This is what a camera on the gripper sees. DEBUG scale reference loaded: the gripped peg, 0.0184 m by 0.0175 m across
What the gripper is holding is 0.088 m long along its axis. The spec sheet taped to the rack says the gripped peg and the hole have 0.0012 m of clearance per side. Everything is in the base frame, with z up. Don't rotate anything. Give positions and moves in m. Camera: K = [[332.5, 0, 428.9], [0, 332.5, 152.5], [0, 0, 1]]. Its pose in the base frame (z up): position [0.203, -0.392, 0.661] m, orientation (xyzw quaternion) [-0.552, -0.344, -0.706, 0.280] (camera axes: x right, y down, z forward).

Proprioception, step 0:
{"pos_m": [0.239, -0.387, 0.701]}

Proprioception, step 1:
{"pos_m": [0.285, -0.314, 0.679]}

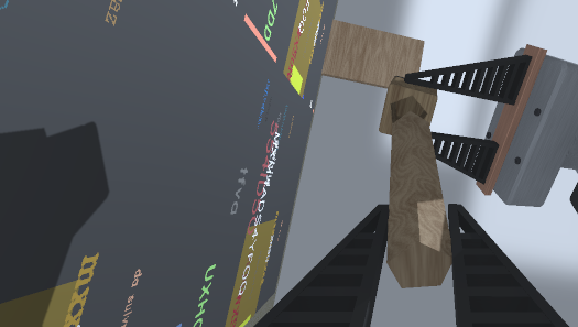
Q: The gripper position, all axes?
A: [0.285, -0.314, 0.679]
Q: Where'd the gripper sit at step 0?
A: [0.239, -0.387, 0.701]
